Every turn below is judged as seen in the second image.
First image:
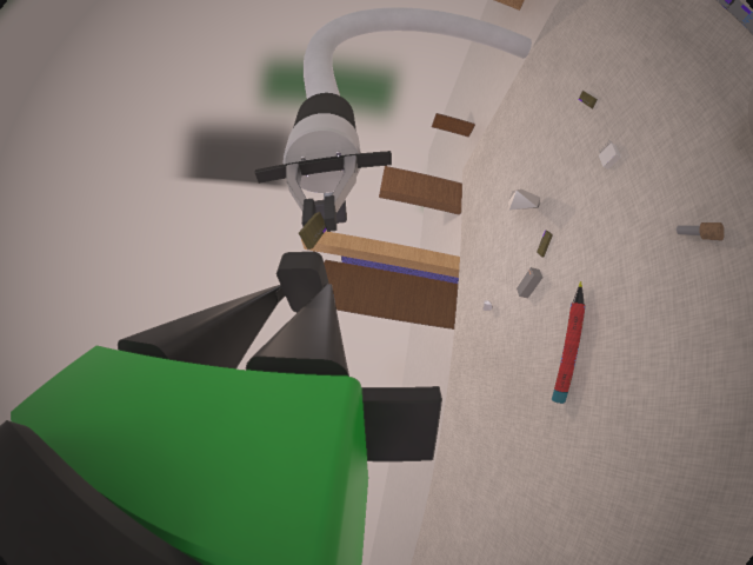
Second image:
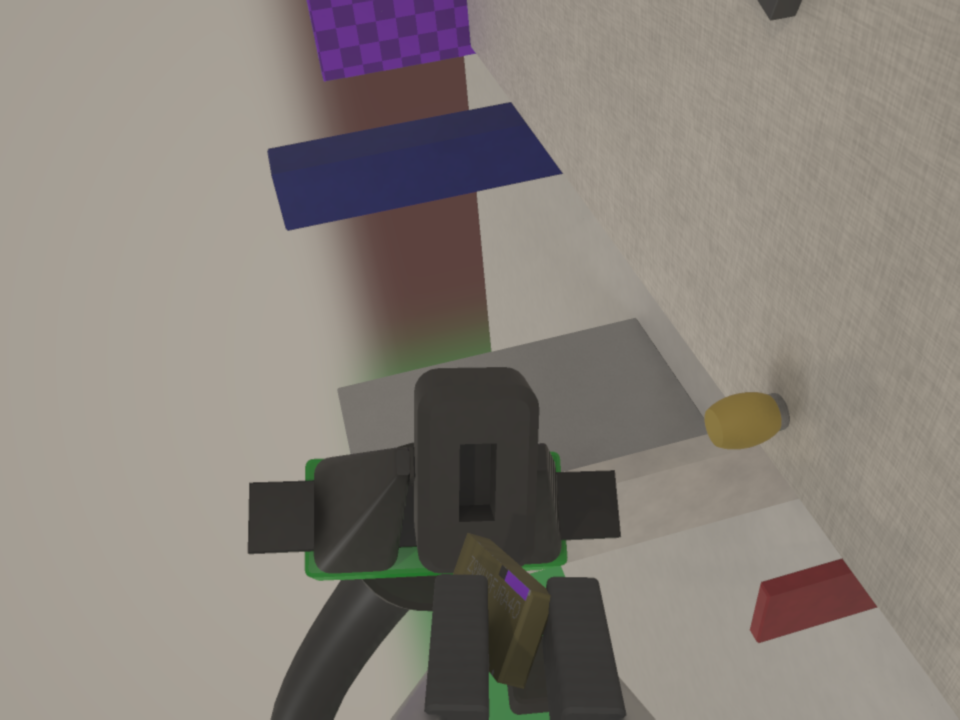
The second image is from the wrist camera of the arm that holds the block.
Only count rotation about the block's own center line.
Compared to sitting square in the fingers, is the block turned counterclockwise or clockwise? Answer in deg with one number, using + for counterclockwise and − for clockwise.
-19
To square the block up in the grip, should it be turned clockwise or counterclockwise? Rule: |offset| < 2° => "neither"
counterclockwise
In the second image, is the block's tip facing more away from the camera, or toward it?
away
